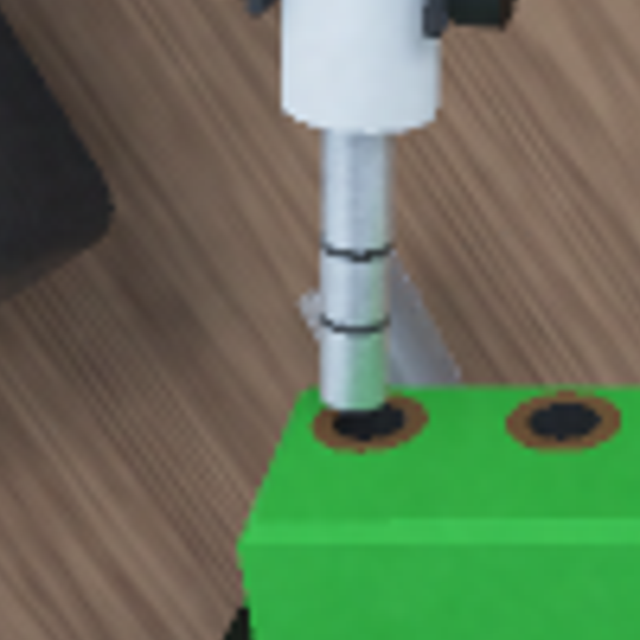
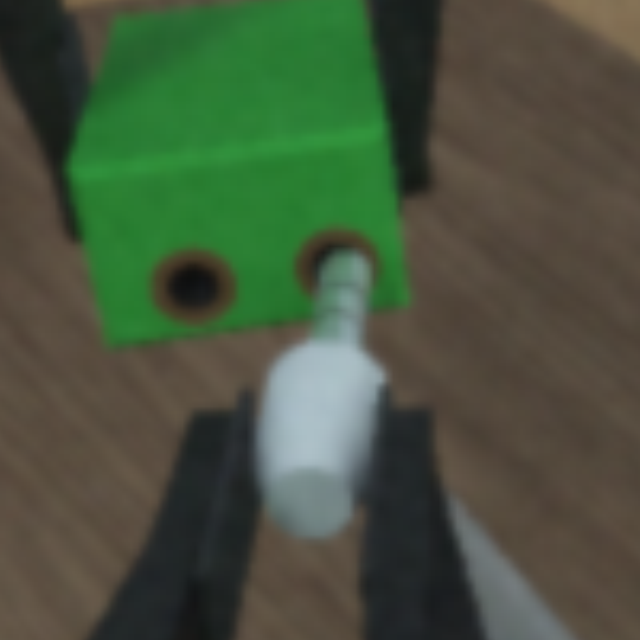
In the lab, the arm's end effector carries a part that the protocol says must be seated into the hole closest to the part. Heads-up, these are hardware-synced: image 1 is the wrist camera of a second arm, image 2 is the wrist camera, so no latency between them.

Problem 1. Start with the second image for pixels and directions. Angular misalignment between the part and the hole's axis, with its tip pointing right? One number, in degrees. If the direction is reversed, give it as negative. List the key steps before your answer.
Tip at [347, 270]
50 mm back along its center line: [310, 498]
If it were straight, that would be at [368, 485]
The difference has a component of 59.8 px left
At about 9.99 px/mm, that's 59.8 / 9.99 = 6.0 mm
Its rear end leans asin(6.0 / 50) = 7° that way, so its tip points right
Answer: 7

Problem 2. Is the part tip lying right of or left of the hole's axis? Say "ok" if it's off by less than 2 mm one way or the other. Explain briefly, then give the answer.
Tip at [347, 270], hole at [337, 266]
Gap along the axis ≈ 2.5 mm
Pushed straight in, it lands at [346, 261]
Its miss has a component of 9.0 px right
Scale that way ≈ 7.64 px/mm
Offset = 9.0 / 7.64 = 1.2 mm
Answer: ok
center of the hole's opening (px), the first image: [369, 421]
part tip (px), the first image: [353, 402]
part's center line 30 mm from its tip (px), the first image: [359, 105]
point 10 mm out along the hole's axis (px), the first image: [359, 331]
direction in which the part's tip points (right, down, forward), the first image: [-0.11, 0.87, 0.48]
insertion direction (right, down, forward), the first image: [0.01, 0.87, 0.50]
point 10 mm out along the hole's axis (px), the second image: [340, 301]
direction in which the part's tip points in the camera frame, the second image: [0.02, -0.41, 0.91]
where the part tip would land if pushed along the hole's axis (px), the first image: [356, 424]
